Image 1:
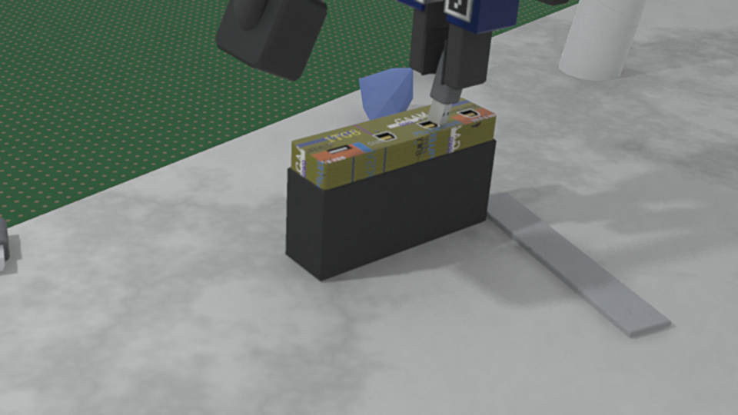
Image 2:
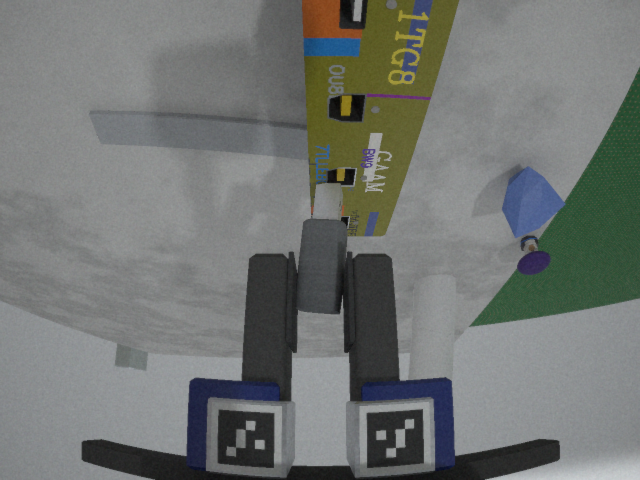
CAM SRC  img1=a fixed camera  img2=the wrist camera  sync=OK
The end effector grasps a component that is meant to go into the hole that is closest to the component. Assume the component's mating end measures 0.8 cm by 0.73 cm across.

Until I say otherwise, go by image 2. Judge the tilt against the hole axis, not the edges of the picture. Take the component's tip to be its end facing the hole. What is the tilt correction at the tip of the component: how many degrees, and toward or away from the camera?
9° away from the camera
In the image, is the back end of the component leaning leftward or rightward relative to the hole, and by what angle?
Leftward, 6°
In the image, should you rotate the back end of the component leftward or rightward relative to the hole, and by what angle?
Rightward, 6°
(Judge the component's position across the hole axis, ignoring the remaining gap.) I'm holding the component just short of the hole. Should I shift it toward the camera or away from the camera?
I should shift it toward the camera.
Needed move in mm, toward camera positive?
2 mm
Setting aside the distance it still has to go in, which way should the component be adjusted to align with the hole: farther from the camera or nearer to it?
Nearer
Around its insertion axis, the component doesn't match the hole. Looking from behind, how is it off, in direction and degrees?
Counter-clockwise by 8°
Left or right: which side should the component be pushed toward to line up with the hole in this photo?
right
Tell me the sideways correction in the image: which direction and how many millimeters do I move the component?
Right, 3 mm
